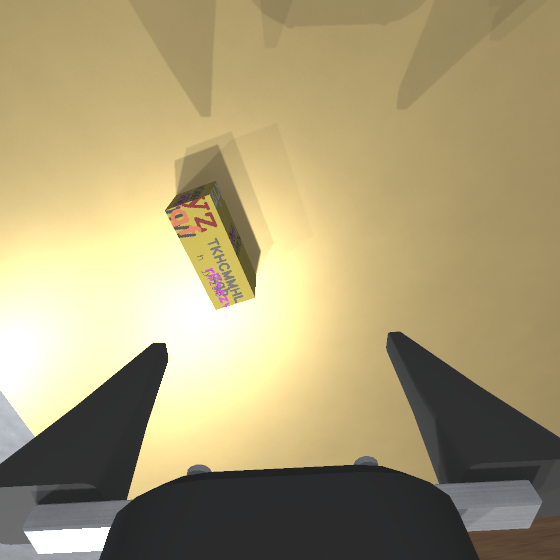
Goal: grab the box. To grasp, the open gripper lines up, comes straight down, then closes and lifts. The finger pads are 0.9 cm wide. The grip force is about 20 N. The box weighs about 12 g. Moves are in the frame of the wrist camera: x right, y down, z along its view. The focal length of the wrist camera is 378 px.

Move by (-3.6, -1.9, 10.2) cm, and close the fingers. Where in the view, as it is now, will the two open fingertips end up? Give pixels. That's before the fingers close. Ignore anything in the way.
(158, 292) and (287, 286)

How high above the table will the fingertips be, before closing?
0.6 cm

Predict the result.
It slips out as the fingers close.
